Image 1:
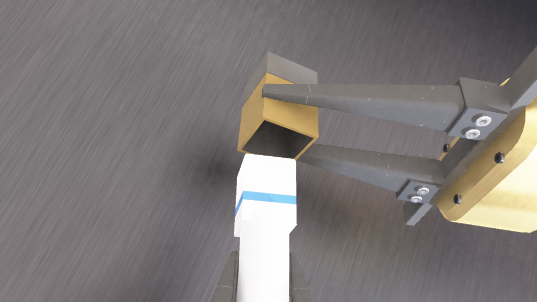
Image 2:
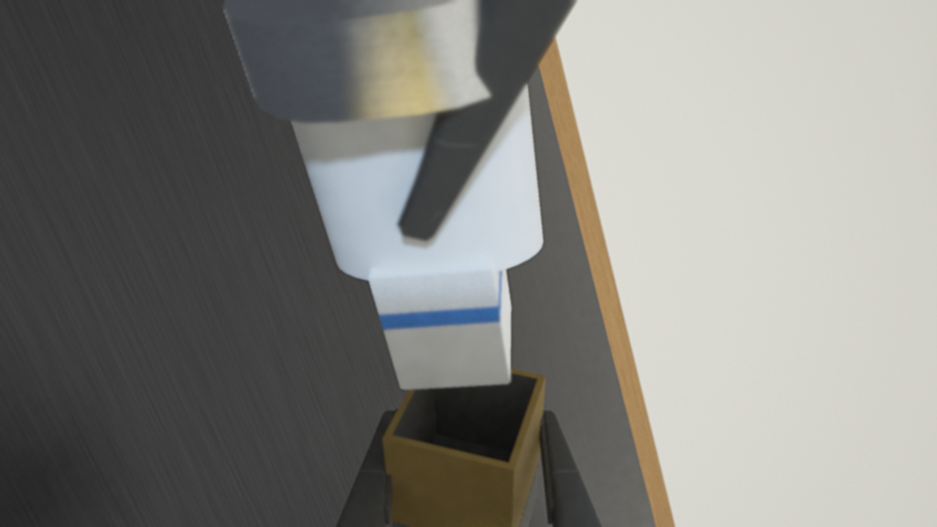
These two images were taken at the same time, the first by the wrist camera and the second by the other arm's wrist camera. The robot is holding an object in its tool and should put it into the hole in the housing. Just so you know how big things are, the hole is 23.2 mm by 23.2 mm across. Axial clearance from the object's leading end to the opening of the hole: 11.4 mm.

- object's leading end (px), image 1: (265, 166)
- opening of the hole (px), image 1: (276, 144)
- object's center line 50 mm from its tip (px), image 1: (262, 291)
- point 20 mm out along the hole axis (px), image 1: (274, 183)
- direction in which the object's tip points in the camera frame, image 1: [0.02, -0.88, 0.47]
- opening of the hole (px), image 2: (467, 405)
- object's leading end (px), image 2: (458, 349)
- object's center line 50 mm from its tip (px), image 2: (410, 120)
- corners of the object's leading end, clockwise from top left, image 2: (415, 318), (508, 312), (507, 383), (404, 389)
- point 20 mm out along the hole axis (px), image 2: (466, 328)
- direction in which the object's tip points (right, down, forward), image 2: [0.14, 0.77, 0.62]
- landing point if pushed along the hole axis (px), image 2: (459, 391)
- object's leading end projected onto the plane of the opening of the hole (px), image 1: (266, 145)
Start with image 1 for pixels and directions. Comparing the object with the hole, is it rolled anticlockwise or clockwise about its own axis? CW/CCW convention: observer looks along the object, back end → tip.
anticlockwise
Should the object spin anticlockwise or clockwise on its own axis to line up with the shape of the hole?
clockwise
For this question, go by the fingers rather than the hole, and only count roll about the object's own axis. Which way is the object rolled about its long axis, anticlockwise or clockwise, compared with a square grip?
clockwise
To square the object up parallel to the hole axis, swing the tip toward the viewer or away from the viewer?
away
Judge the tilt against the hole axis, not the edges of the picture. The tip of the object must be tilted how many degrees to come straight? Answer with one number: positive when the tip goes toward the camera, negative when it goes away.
-8°
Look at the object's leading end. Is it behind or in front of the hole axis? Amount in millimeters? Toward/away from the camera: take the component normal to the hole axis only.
behind, 1 mm
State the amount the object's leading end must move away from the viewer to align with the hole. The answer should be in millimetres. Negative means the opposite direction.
-1
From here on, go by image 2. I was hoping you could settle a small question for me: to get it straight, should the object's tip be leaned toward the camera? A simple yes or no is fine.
Yes
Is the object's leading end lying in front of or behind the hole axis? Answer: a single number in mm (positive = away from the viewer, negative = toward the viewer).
+4
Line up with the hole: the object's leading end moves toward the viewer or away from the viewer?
toward
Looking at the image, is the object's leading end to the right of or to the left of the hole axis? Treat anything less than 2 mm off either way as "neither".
neither
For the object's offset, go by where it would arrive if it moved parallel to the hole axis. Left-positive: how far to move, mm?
-2 mm
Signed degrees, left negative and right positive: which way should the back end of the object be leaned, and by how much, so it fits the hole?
+8°
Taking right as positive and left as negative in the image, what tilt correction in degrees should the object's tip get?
-8°
